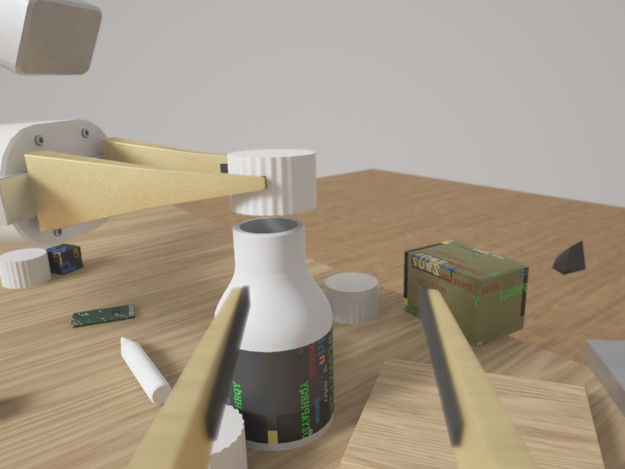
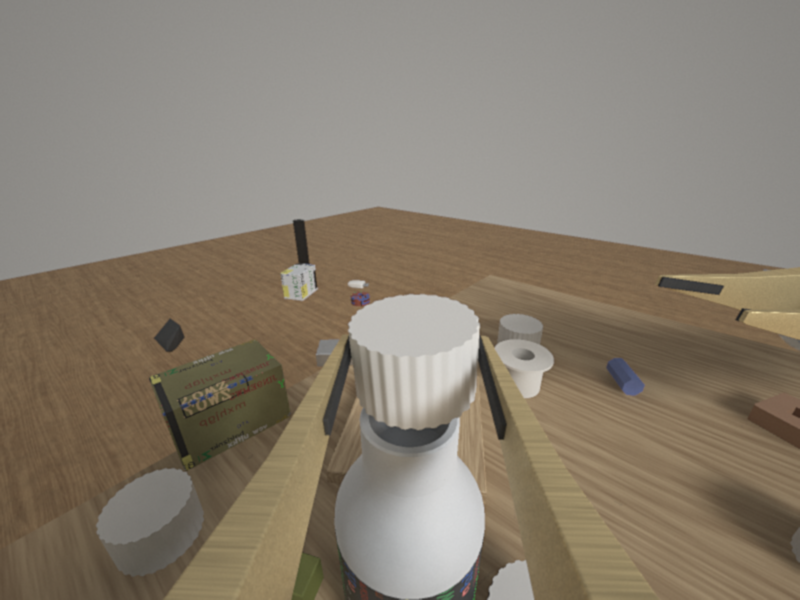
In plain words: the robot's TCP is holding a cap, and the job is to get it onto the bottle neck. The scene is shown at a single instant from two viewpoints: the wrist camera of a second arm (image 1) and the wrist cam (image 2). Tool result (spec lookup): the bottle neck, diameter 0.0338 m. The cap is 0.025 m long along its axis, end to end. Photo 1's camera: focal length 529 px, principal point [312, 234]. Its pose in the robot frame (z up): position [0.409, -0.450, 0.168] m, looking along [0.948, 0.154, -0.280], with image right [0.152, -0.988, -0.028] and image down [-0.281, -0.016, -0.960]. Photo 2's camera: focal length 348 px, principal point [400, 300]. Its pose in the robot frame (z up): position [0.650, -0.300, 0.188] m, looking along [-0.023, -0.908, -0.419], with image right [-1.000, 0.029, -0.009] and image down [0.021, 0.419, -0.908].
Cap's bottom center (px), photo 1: [273, 206]
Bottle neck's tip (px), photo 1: [268, 225]
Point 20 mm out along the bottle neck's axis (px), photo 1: [266, 183]
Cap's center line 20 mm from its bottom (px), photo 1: [272, 163]
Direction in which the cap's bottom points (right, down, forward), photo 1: [0.02, 0.97, 0.24]
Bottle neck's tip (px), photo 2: [409, 414]
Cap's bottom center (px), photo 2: [415, 385]
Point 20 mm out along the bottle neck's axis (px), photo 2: [409, 365]
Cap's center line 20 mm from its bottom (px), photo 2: [413, 333]
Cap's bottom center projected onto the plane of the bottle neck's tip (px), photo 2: [415, 407]
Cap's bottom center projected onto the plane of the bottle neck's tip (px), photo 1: [274, 226]
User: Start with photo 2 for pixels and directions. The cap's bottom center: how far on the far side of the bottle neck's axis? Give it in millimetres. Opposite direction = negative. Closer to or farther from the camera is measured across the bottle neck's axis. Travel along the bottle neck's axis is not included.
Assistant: +4
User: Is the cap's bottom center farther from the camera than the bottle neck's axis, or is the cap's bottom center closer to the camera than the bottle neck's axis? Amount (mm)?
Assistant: Farther, 4 mm
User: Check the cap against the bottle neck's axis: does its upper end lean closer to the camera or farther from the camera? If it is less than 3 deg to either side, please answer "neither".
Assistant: neither
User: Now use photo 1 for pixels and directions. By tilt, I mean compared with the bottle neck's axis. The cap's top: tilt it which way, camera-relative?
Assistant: Toward the camera.
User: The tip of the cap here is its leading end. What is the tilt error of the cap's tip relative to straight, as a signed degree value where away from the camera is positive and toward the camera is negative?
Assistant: -2°
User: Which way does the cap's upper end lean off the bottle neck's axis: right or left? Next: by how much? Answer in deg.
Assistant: Right, 1 deg
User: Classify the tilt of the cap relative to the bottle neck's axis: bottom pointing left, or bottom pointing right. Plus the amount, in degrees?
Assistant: Left, 1 deg
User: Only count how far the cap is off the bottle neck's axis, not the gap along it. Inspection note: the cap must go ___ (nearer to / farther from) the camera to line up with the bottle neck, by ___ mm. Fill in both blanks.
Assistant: Farther from, 3 mm
